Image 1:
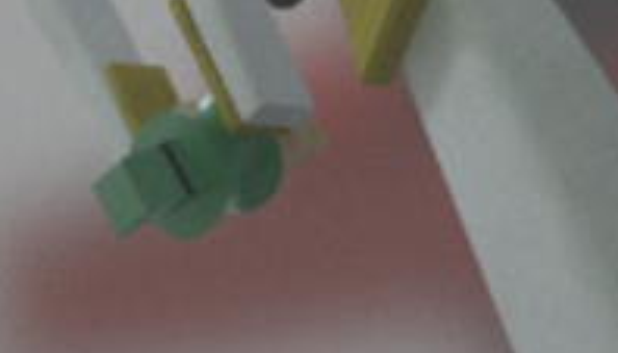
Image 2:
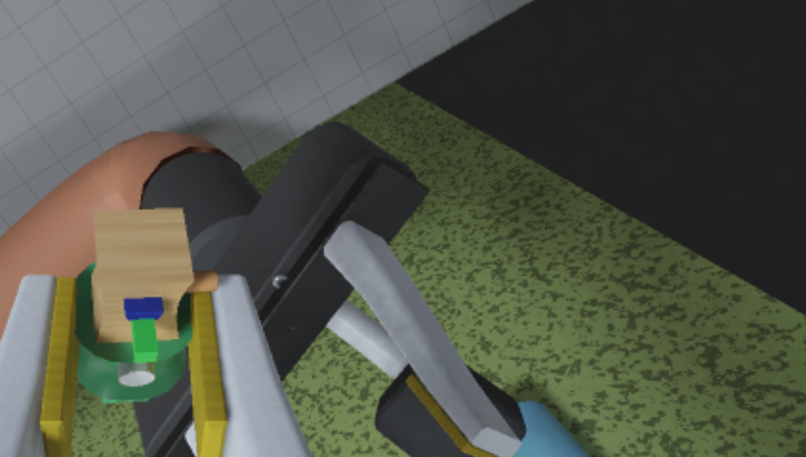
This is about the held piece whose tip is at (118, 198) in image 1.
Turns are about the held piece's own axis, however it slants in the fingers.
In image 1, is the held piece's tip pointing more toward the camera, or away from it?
Toward
